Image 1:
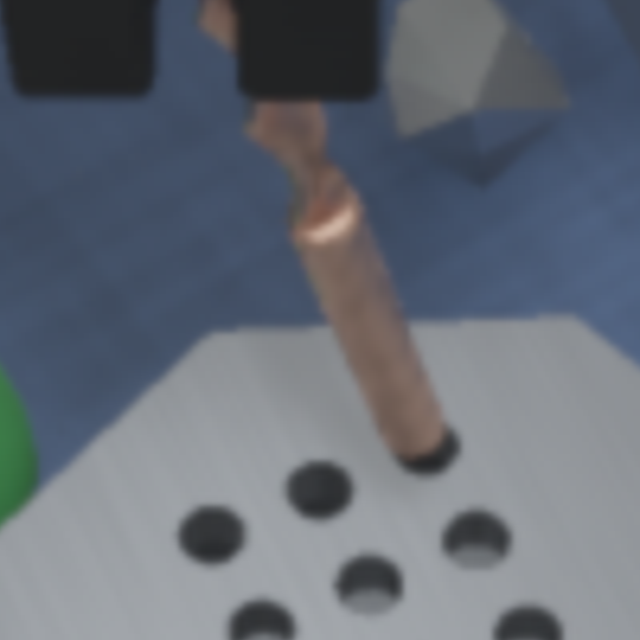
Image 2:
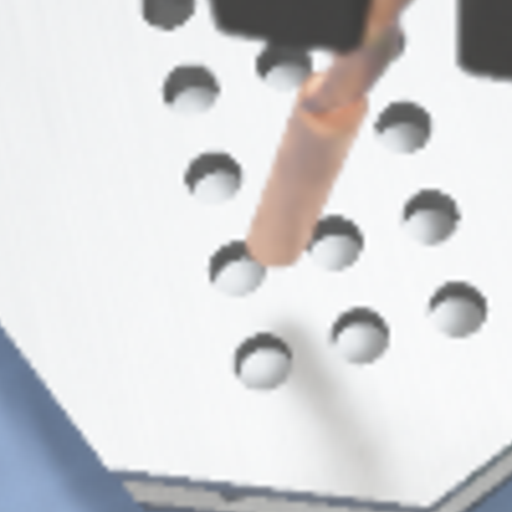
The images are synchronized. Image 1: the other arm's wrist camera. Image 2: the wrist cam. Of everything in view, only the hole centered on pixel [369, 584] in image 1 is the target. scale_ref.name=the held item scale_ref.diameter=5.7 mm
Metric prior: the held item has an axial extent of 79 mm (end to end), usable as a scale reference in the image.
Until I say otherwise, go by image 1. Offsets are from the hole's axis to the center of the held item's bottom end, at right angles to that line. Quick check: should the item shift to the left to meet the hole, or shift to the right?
It should shift to the left.
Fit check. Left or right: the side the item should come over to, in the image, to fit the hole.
Left
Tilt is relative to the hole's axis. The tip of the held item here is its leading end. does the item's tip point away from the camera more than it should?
yes
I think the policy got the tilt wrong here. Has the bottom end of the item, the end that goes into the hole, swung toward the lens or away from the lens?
away
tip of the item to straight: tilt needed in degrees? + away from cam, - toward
-3°
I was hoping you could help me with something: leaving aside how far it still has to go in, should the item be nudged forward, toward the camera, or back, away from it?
forward
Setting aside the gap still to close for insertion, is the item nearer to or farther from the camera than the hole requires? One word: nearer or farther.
farther
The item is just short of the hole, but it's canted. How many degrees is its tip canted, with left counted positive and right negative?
-11°
